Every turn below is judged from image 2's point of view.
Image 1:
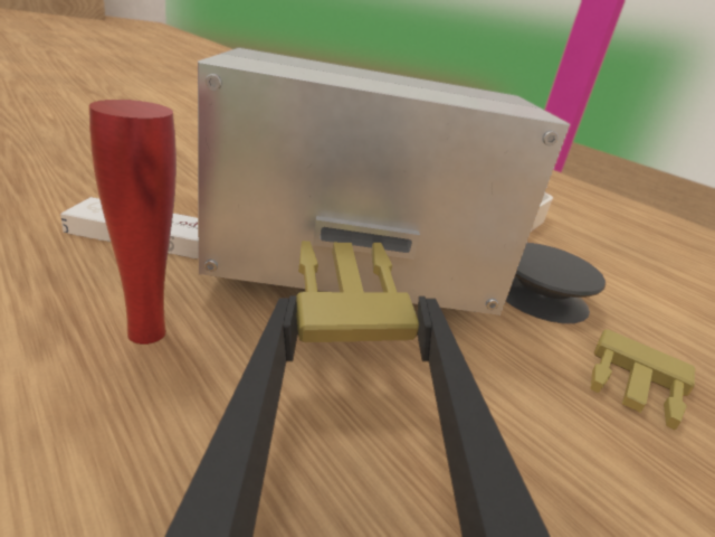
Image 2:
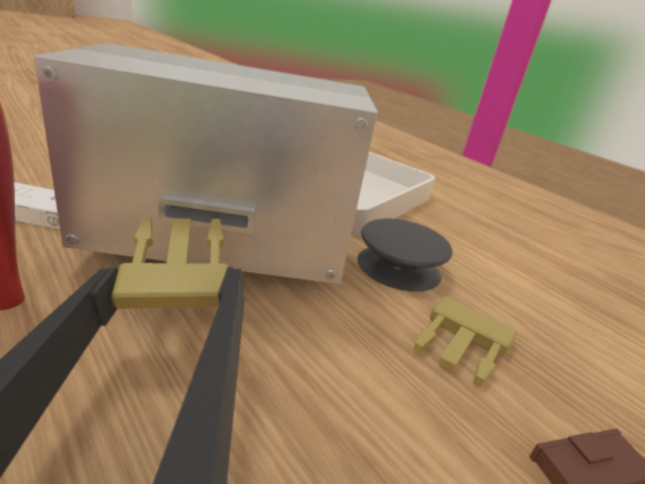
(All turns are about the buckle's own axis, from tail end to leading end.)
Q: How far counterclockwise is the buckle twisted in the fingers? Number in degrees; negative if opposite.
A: -9
